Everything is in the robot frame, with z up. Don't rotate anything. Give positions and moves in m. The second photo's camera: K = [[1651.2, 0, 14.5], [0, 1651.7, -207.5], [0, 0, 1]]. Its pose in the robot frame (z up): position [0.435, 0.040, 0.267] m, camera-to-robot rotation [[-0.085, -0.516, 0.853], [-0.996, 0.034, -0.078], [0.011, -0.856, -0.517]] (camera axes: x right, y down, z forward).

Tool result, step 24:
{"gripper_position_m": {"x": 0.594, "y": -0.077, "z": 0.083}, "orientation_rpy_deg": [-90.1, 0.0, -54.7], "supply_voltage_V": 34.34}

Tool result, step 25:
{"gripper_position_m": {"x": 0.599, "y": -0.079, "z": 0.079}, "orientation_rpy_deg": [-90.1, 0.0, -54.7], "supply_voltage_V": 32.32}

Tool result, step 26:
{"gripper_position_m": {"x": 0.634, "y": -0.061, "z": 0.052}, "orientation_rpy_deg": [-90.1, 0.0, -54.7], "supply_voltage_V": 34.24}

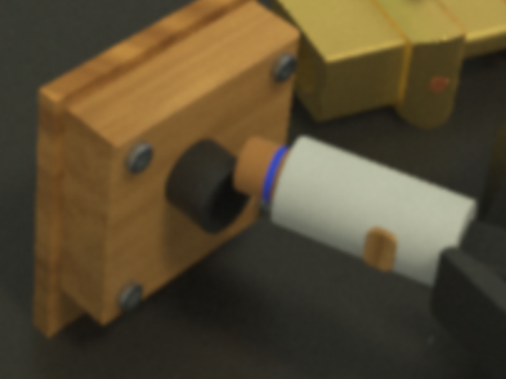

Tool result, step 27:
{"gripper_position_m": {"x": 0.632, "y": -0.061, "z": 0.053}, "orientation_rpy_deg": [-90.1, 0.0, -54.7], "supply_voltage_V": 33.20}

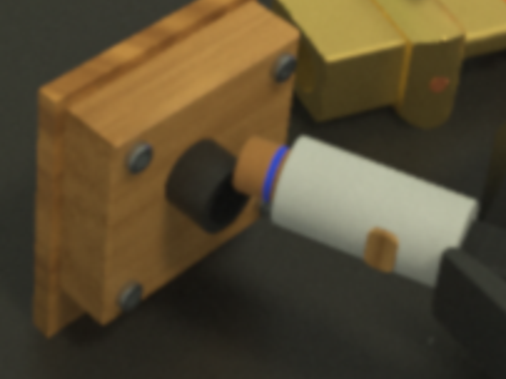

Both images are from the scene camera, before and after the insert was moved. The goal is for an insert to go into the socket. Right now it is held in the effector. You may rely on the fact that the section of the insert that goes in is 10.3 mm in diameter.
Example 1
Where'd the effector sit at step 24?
{"x": 0.594, "y": -0.077, "z": 0.083}
